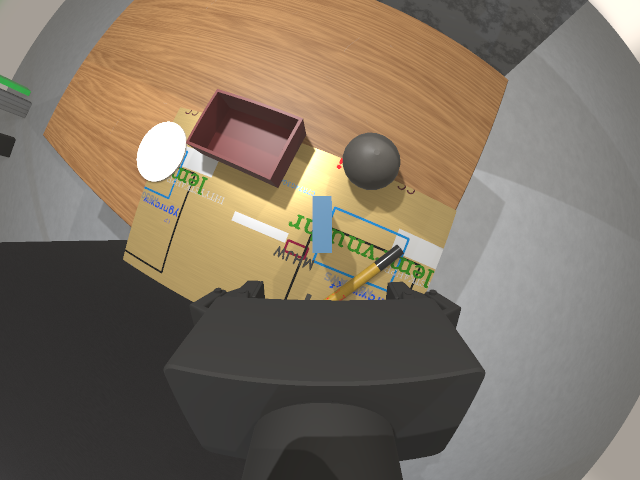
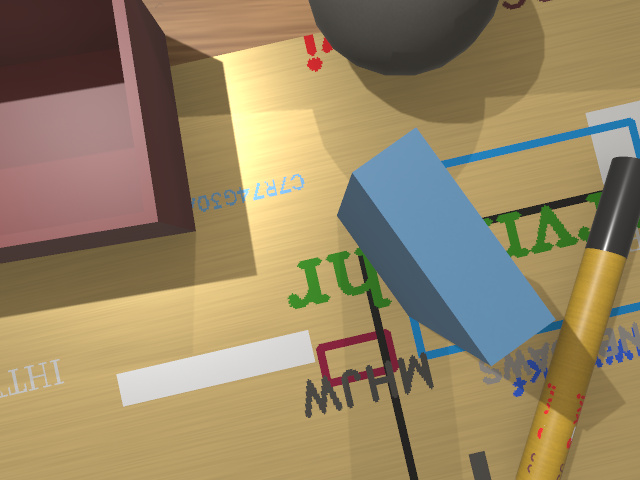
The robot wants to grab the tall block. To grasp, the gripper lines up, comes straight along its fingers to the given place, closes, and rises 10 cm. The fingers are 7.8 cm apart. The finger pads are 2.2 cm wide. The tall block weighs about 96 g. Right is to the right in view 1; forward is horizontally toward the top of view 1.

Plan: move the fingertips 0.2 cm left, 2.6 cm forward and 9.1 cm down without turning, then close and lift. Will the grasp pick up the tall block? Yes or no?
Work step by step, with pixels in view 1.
Open fingertips: [283, 249] and [363, 250]
Their height above the table: 10.1 cm
Way in: clear.
The fingers overlap it by 1.3 cm from their tips.
Width at the pads: 1.7 cm
Once gripped, the pads press on it head-on.
Weight: about 96 g
Center of mass: [322, 226]
The pads can hold that.
Answer: Yes
